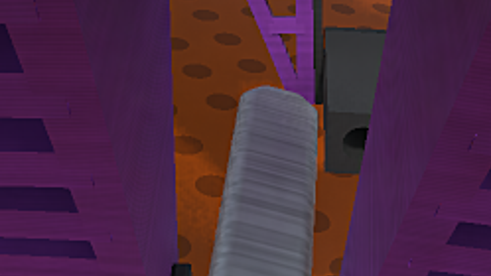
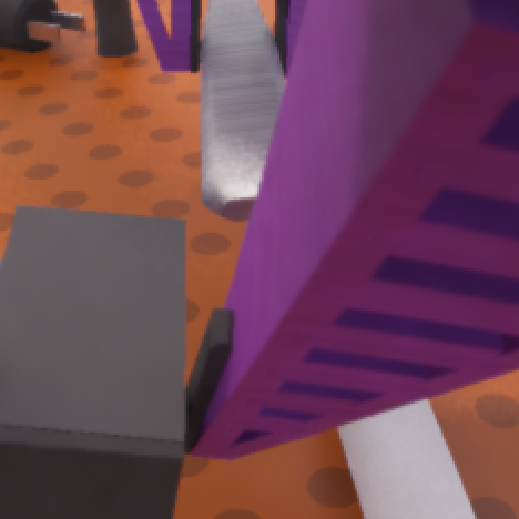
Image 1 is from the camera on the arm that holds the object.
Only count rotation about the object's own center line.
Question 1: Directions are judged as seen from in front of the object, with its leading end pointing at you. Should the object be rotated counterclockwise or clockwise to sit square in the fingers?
clockwise
